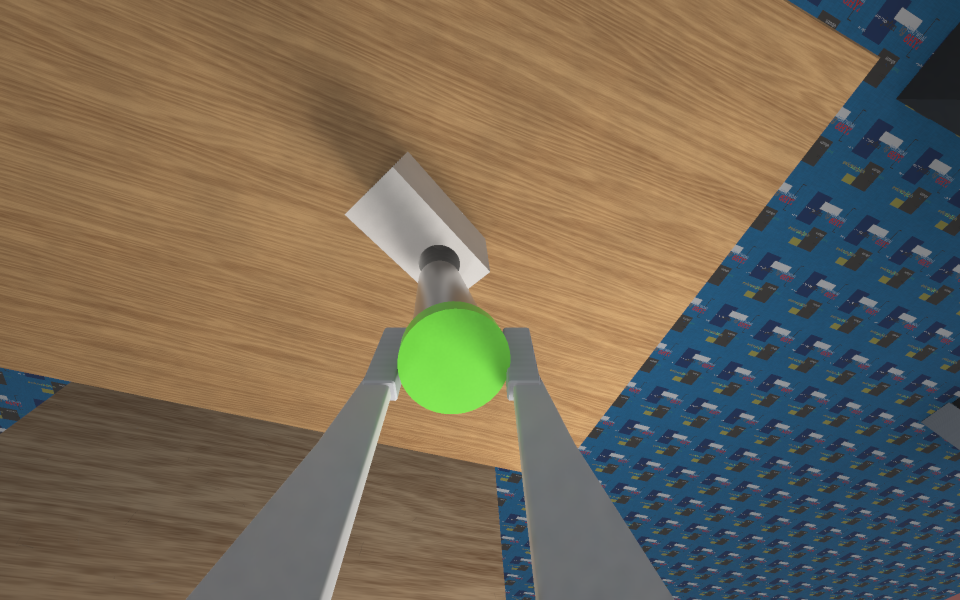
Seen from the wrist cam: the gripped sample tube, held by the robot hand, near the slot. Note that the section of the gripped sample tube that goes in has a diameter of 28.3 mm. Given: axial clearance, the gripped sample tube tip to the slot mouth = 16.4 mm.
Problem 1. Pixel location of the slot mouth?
(439, 264)

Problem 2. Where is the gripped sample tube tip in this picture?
(439, 281)

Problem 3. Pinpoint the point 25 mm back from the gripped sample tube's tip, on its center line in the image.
(441, 289)

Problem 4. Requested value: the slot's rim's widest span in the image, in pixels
41

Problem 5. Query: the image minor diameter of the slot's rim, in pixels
37

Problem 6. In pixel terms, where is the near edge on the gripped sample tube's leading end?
(442, 262)

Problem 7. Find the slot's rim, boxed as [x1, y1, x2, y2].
[418, 244, 459, 282]

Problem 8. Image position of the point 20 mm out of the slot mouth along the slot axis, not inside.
(437, 276)

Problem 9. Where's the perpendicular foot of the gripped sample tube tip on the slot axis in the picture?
(437, 274)

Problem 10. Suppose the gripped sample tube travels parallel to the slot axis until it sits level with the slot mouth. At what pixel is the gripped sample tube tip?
(441, 270)

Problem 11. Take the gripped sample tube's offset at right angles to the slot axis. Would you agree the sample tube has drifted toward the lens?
No

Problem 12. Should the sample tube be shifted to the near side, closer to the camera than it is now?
Yes

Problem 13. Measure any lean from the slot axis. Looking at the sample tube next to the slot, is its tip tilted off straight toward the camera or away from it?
Its tip is tilted off away from the camera.

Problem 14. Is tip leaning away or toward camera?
away

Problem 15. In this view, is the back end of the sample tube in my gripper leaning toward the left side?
No

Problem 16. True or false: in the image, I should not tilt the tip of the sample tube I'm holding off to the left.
True
